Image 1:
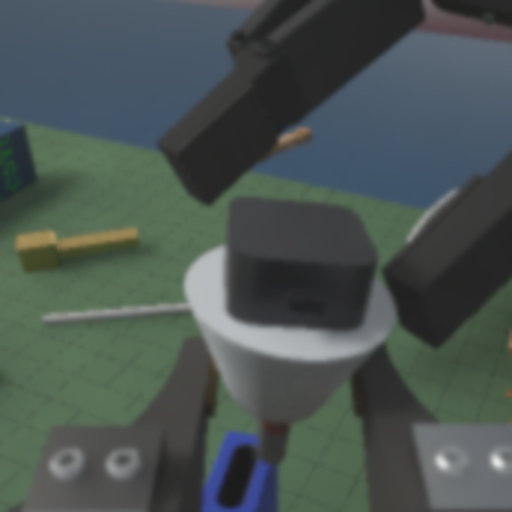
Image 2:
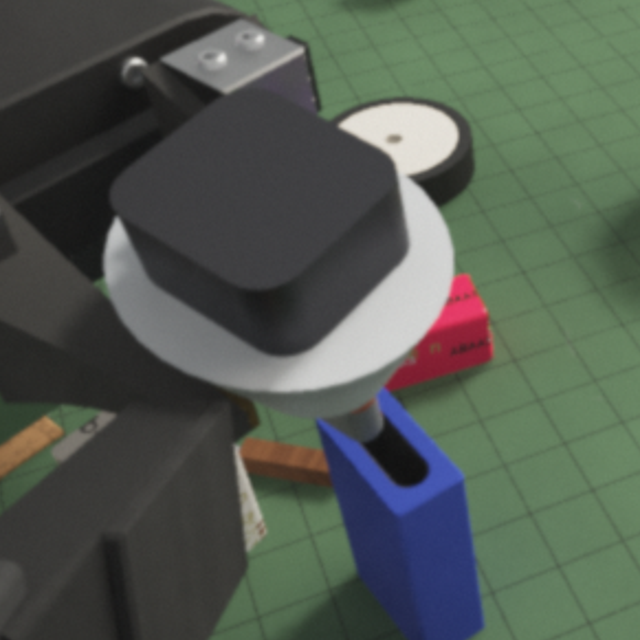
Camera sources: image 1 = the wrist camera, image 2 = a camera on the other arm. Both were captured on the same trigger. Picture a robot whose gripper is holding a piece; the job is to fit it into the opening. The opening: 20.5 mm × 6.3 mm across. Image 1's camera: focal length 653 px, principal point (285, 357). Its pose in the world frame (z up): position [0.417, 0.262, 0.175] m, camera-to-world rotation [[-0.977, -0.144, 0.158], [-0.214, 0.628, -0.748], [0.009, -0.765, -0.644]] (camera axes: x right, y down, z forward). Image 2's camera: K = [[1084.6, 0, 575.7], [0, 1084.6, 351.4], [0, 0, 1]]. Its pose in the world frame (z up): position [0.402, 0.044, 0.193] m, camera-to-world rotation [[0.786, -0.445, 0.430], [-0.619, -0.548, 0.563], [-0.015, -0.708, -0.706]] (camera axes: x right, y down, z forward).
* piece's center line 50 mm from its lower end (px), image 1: (299, 233)
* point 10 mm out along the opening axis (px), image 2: (378, 407)
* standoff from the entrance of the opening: 1.6 cm
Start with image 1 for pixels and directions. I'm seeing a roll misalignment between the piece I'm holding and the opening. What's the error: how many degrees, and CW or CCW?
17° CCW
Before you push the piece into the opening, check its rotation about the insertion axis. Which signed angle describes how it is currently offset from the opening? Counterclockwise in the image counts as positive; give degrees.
+17°
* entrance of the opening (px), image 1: (238, 474)
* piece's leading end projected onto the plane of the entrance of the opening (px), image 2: (347, 468)
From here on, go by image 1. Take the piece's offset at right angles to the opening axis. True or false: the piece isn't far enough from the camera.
True
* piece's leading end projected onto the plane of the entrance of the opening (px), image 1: (269, 480)
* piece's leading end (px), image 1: (269, 436)
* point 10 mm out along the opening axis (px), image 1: (237, 447)
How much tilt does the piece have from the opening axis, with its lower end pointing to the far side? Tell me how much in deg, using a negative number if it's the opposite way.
-6
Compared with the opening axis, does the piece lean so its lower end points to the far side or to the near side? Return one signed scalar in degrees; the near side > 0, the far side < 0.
6
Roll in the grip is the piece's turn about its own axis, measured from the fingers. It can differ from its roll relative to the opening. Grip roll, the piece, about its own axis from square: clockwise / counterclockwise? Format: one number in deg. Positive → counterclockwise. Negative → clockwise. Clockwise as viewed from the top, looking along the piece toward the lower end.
4
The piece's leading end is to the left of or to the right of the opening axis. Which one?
right
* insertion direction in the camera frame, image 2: [0.02, 0.71, 0.71]
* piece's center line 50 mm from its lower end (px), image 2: (257, 187)
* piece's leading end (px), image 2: (331, 406)
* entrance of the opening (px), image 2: (387, 446)
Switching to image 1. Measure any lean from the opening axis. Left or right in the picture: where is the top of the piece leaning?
Right
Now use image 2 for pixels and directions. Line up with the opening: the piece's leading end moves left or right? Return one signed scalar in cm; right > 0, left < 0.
0.7
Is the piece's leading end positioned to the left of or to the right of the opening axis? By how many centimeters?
left, 0.7 cm
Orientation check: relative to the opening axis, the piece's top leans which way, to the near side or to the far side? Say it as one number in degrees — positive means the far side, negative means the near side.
-9
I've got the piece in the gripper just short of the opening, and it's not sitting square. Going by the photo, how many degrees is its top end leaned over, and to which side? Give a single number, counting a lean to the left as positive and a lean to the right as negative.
2°
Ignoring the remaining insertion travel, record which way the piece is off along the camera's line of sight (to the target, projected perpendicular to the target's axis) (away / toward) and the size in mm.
Toward, 3 mm
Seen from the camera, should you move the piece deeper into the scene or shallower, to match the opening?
Deeper
